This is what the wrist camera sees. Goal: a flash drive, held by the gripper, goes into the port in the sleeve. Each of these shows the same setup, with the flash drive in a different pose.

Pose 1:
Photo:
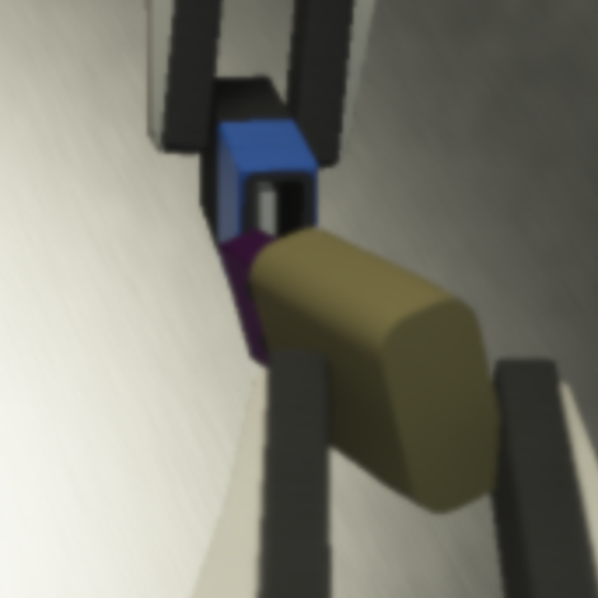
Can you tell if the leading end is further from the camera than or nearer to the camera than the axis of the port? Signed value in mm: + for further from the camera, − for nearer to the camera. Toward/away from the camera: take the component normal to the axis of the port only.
0.1
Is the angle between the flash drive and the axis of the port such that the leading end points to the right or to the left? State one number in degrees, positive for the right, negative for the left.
-17
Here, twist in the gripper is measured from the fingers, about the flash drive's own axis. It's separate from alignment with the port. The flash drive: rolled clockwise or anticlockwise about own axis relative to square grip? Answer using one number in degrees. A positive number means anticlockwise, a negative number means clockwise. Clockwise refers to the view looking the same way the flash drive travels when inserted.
18
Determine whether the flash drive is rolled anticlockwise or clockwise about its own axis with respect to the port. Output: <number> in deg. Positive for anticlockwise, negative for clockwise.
14
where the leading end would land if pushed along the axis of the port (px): (240, 257)

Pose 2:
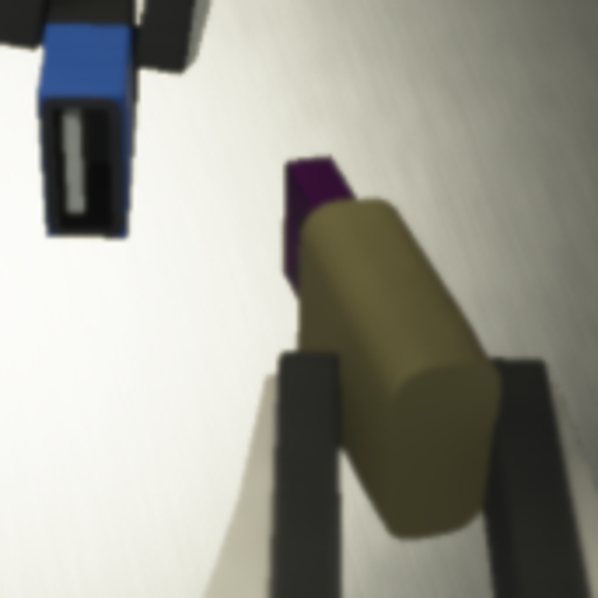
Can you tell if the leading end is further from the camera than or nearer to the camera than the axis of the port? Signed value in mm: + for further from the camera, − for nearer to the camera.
3.7
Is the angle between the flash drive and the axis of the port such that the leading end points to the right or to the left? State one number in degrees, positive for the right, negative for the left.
-14
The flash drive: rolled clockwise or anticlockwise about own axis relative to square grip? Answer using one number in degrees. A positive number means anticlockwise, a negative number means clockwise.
0
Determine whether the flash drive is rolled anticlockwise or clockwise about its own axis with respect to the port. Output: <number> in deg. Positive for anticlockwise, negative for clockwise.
0
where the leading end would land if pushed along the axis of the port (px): (305, 209)

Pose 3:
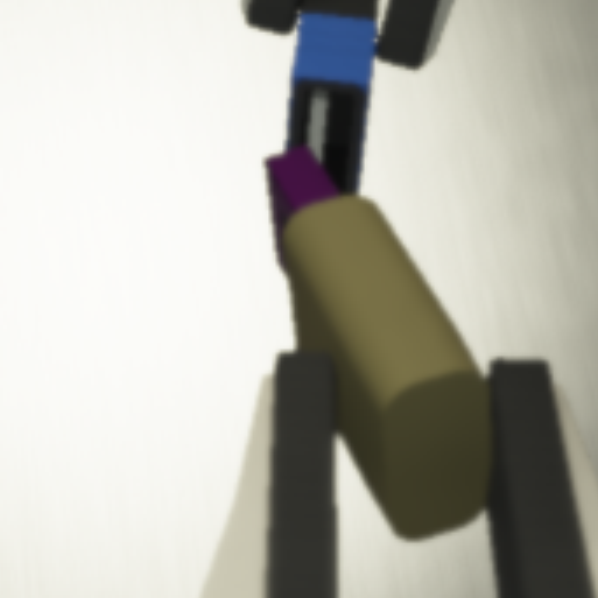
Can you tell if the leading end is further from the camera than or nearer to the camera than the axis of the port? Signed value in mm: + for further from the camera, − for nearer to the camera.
-0.9
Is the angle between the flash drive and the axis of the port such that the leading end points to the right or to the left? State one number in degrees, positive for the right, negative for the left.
-23
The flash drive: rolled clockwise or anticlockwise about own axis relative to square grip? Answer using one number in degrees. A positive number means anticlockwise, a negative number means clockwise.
7
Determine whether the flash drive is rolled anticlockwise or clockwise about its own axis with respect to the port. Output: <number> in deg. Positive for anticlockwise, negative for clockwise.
10
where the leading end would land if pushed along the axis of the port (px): (301, 136)

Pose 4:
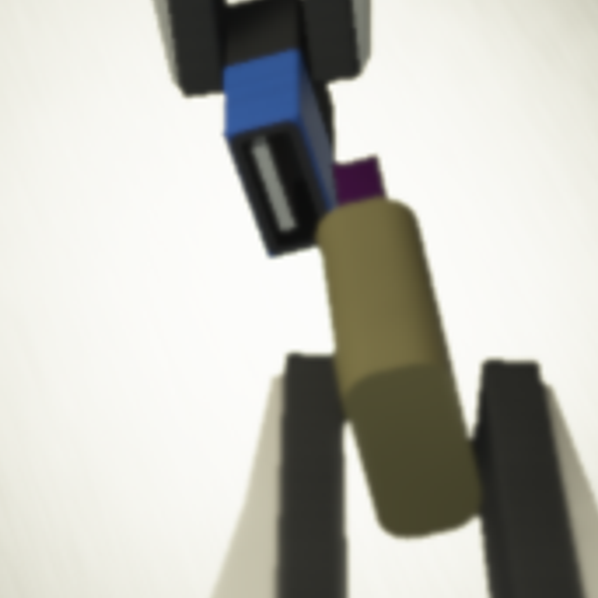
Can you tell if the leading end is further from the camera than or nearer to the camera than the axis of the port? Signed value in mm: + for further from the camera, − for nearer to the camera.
-2.3
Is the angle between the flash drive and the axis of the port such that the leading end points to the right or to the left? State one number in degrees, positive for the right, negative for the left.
-3
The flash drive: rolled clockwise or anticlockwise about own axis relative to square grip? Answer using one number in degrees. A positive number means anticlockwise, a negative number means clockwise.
15
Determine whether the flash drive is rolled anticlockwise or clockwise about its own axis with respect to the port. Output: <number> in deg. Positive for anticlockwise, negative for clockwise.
-3
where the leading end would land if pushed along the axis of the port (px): (364, 166)

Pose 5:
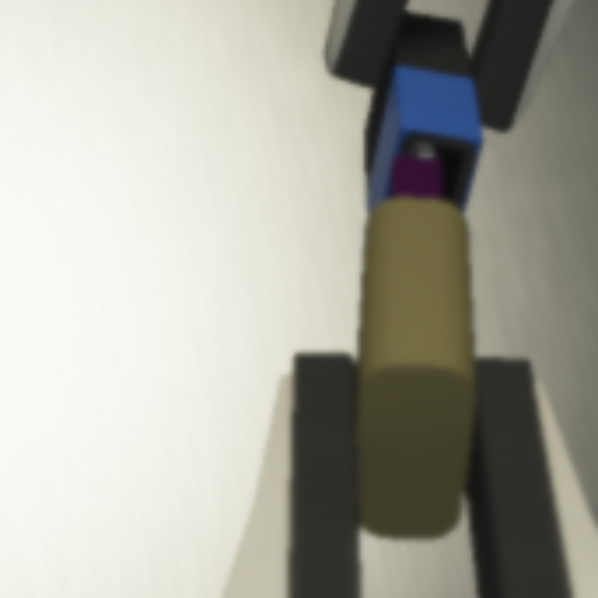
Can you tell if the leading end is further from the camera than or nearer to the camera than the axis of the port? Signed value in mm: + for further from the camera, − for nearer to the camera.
-0.7
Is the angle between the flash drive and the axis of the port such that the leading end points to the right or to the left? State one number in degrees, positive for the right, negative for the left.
3
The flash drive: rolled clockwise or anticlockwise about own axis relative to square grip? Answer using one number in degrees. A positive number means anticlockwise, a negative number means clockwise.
0
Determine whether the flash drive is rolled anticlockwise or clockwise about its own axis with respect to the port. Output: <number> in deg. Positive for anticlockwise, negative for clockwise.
8
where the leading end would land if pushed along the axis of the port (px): (410, 199)

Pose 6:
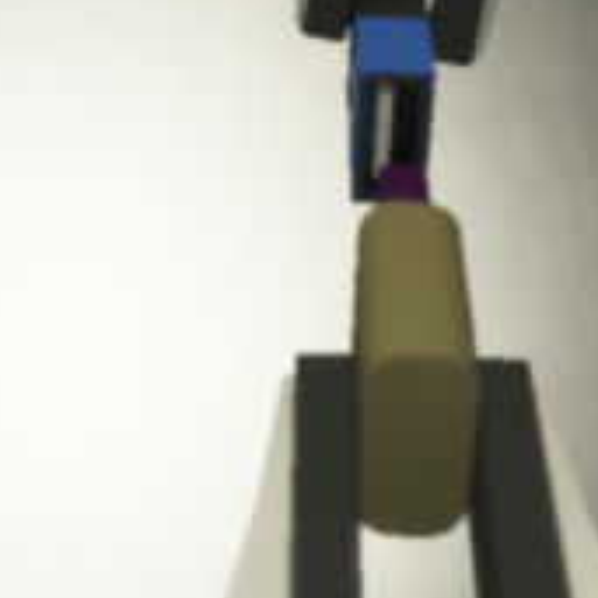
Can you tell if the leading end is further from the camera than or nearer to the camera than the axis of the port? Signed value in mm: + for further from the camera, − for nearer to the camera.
0.0
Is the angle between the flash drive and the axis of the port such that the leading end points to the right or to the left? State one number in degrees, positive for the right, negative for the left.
0
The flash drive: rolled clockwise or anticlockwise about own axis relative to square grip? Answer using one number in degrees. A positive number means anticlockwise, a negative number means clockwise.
0
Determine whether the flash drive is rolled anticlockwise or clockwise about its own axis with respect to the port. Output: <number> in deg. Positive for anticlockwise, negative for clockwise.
0
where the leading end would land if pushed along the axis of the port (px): (392, 139)

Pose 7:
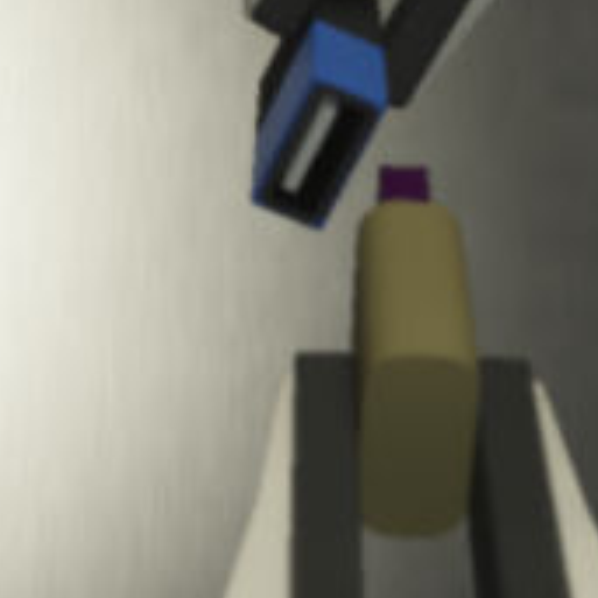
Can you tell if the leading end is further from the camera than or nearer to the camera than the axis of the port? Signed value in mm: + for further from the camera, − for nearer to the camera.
2.3
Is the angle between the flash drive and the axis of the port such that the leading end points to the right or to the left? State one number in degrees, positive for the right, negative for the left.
0
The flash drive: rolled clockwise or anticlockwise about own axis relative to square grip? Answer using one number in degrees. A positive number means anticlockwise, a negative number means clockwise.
0
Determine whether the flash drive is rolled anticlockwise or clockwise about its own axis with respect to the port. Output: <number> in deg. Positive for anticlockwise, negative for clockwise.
23
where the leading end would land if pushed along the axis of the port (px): (395, 174)

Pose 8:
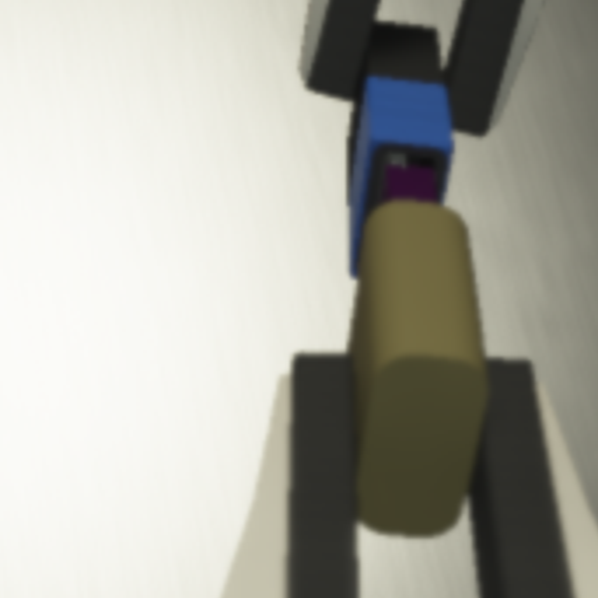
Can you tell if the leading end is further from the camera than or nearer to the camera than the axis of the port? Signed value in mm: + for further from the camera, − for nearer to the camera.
-0.1
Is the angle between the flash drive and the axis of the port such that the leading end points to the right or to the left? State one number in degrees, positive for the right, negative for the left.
0
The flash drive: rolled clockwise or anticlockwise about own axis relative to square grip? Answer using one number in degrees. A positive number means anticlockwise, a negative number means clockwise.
-5
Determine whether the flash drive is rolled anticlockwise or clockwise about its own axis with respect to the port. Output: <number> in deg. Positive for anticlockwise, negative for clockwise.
0
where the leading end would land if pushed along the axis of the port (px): (400, 213)
